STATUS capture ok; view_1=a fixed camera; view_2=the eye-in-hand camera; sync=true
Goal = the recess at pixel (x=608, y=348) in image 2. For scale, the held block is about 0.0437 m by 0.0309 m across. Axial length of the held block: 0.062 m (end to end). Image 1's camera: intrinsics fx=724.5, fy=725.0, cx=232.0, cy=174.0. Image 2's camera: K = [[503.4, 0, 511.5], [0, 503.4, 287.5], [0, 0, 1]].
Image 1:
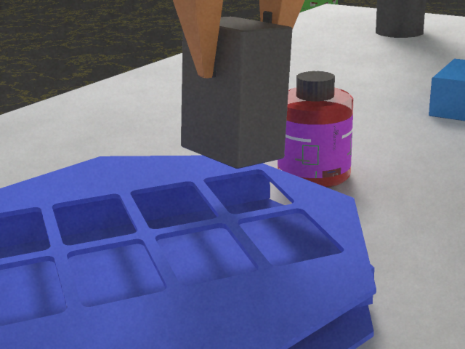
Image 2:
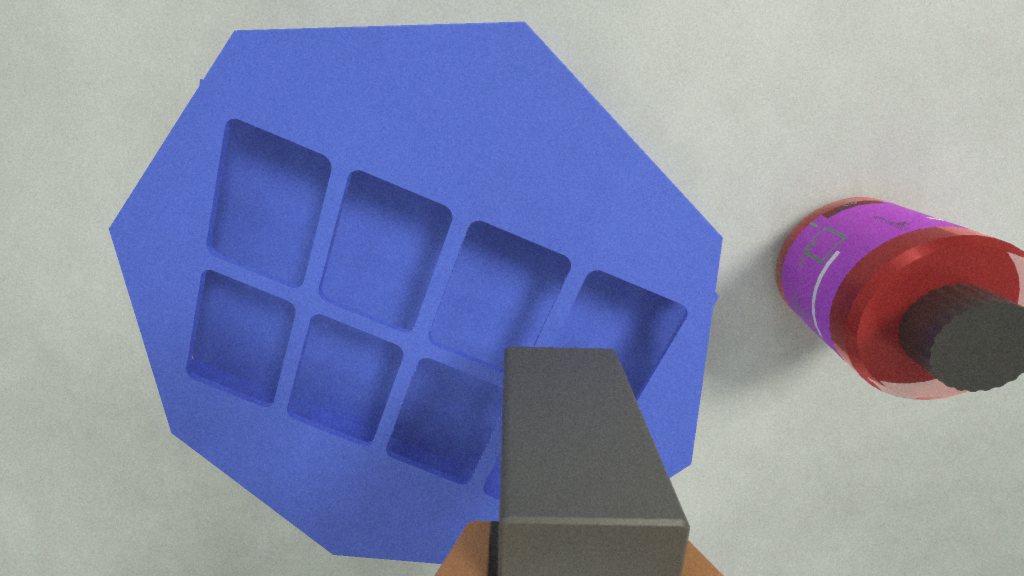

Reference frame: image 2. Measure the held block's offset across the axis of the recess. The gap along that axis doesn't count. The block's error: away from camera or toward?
Away from the camera.
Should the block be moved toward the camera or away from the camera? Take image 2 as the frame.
toward the camera
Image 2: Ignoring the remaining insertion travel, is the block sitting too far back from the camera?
Yes.
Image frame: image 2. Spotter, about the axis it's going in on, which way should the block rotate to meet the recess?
Clockwise
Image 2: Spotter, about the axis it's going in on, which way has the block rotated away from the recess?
Counterclockwise
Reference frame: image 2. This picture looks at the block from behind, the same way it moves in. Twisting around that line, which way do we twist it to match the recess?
Clockwise.
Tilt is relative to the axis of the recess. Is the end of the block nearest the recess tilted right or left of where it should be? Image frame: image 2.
left
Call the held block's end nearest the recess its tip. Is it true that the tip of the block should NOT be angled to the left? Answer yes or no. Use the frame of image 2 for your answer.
yes
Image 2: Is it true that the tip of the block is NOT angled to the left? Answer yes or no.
no
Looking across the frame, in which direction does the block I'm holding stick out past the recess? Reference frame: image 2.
To the left.
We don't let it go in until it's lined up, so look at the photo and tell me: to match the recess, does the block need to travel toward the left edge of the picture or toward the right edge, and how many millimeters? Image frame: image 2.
Toward the right edge, 17 mm
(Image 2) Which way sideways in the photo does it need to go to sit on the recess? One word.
right
